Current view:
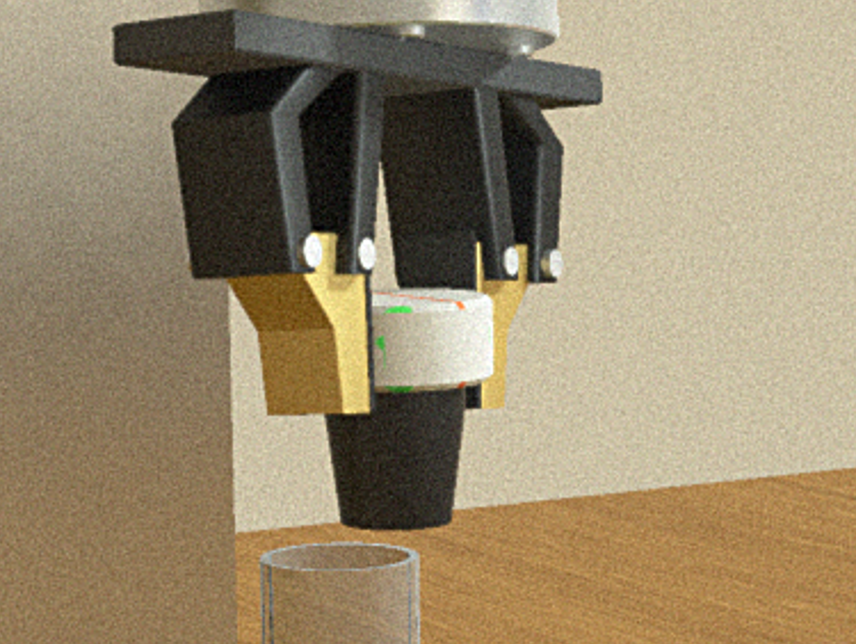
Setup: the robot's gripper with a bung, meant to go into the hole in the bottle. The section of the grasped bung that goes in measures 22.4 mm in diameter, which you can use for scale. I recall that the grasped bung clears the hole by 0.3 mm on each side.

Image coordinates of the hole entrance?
(339, 556)
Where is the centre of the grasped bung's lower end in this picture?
(396, 521)
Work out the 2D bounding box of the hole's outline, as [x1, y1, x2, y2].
[268, 544, 409, 569]
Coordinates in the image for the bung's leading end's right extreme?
(451, 520)
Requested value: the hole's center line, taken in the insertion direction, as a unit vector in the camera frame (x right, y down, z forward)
[0.03, 0.98, 0.17]
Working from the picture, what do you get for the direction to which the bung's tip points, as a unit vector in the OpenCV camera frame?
[0.03, 0.98, 0.17]
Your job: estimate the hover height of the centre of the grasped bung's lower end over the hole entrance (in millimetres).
7
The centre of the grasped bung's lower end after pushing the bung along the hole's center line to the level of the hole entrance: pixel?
(396, 562)
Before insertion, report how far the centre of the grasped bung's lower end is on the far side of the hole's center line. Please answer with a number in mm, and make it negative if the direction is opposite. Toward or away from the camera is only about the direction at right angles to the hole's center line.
-6
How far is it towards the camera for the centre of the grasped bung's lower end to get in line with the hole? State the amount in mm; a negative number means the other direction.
-6
